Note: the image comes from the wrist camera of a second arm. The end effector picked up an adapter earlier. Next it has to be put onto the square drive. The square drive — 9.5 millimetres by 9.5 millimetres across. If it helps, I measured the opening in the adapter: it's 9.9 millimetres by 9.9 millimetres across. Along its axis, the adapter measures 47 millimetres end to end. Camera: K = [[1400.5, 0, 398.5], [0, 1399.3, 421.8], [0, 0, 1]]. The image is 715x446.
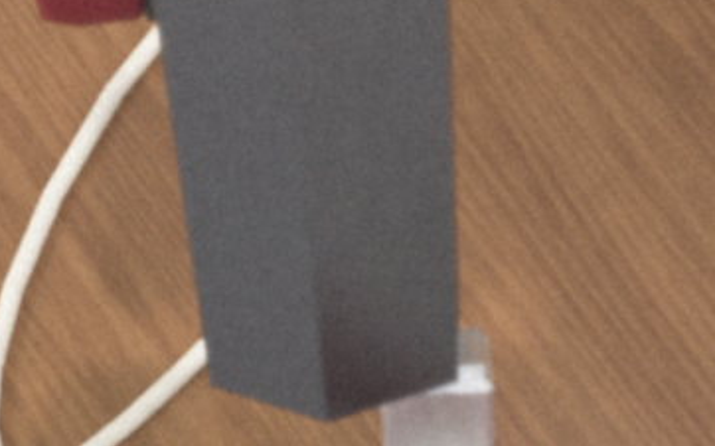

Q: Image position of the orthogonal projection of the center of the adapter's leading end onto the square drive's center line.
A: (434, 346)

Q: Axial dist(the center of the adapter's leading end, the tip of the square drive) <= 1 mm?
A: Yes

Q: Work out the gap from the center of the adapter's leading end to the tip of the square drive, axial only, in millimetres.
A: 0.1 mm

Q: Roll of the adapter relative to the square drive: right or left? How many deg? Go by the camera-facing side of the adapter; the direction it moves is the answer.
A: Left, 3°

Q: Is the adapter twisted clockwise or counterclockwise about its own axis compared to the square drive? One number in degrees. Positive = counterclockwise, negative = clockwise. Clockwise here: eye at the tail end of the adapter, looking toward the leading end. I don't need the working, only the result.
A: -3

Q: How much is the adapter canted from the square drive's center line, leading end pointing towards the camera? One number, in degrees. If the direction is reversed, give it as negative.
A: 0

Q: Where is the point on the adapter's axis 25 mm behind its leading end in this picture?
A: (314, 60)

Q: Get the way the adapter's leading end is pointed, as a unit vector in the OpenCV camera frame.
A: [0.05, 0.84, 0.54]

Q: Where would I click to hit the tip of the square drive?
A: (434, 348)

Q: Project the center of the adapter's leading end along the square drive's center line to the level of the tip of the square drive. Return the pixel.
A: (340, 352)

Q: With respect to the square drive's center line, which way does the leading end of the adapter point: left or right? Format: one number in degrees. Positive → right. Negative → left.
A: 0

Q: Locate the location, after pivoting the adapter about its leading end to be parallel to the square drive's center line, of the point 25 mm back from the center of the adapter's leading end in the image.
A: (314, 60)

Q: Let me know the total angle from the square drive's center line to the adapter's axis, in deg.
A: 0°
